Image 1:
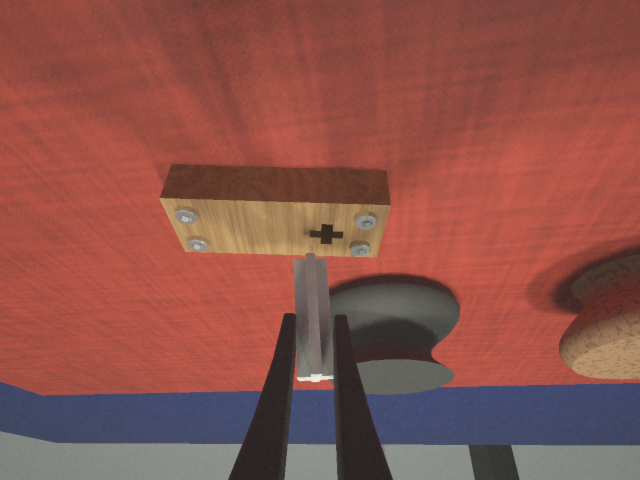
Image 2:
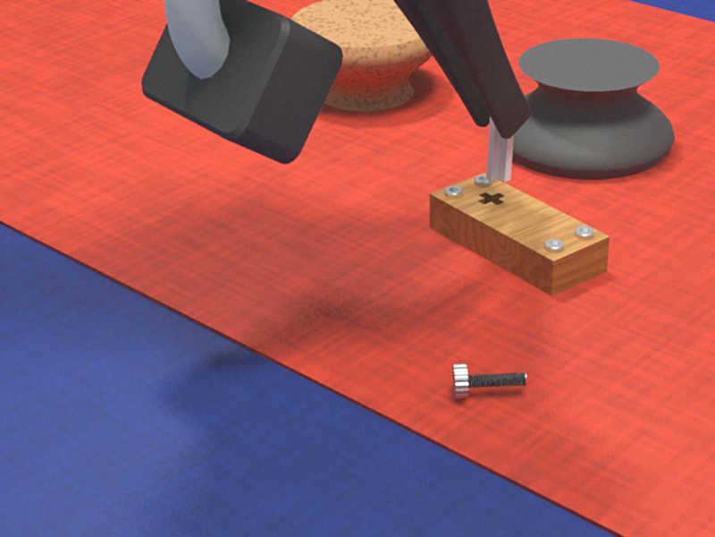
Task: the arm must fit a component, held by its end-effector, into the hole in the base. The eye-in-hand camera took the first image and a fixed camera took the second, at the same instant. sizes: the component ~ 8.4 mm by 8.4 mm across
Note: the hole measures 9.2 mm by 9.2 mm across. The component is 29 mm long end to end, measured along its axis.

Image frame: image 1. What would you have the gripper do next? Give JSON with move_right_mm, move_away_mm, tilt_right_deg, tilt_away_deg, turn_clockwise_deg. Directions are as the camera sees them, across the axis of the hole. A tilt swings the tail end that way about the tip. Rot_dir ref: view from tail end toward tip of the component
{"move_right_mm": 4.3, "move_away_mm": 1.3, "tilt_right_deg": -5, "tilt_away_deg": -7, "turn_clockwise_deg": 0}
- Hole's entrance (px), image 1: (326, 234)
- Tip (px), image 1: (309, 259)
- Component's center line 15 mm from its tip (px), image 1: (312, 315)
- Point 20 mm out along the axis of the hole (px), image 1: (326, 300)
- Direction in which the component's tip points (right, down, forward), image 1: [-0.06, -0.88, 0.47]
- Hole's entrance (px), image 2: (491, 198)
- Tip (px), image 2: (498, 178)
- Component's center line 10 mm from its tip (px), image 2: (500, 148)
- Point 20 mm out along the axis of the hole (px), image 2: (492, 141)
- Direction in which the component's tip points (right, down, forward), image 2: [-0.03, 0.93, 0.37]
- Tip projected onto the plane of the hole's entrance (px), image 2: (497, 204)
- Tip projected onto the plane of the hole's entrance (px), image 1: (311, 231)
